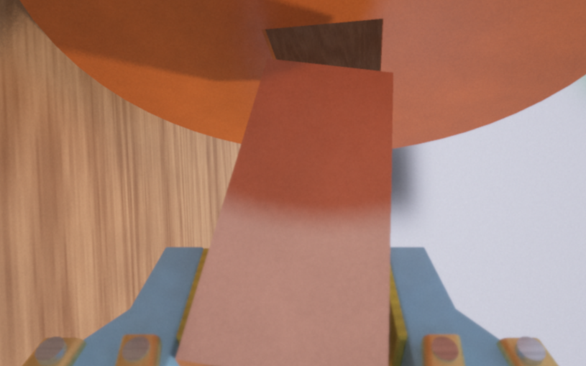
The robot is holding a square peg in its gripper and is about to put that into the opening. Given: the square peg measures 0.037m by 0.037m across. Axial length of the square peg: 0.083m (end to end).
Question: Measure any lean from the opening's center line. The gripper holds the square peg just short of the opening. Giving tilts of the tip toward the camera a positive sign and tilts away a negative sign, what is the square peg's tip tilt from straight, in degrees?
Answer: -14.9°
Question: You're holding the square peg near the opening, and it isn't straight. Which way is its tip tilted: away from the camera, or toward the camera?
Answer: away
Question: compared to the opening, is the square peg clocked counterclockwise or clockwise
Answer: clockwise
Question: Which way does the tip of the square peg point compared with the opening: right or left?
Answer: Right
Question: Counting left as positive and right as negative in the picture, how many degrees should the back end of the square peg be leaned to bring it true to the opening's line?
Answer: -6.7°
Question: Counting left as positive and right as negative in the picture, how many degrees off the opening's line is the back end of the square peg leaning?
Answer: 6.7°
